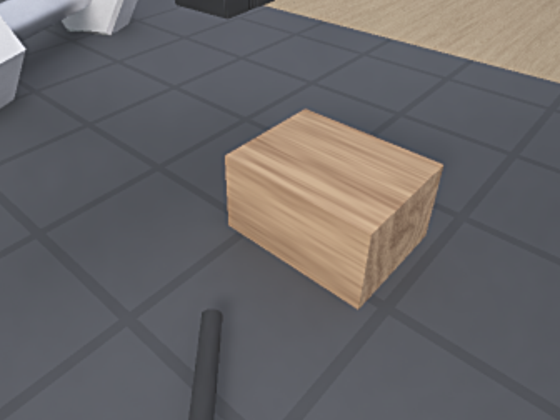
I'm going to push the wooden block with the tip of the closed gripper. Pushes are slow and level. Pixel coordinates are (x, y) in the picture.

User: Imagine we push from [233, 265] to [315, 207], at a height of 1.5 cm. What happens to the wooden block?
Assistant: It slides along with almost no turn.
